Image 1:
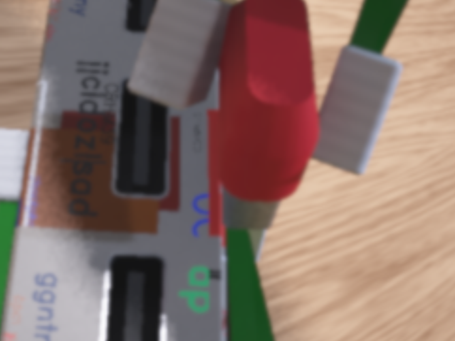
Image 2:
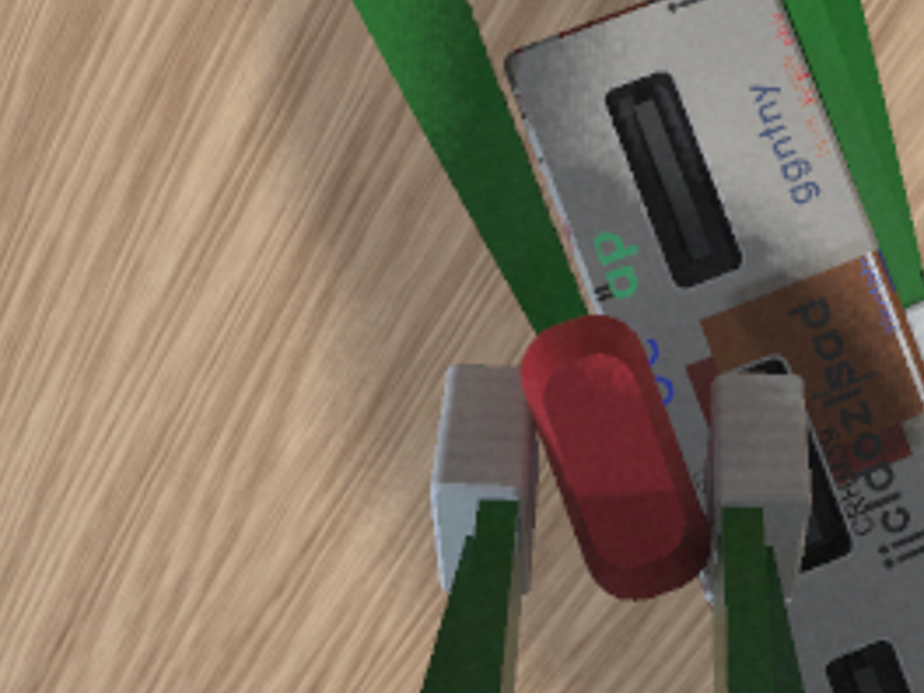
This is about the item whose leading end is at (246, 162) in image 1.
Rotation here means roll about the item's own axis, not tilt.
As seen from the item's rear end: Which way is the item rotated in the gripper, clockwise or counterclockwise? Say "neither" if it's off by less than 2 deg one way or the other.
Counterclockwise
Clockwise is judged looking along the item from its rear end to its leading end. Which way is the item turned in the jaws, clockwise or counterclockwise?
Counterclockwise
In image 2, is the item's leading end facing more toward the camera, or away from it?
Away
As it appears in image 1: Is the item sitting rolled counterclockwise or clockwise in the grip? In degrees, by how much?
21 deg counterclockwise
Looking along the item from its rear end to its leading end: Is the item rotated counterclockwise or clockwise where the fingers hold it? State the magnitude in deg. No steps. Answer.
21 deg counterclockwise
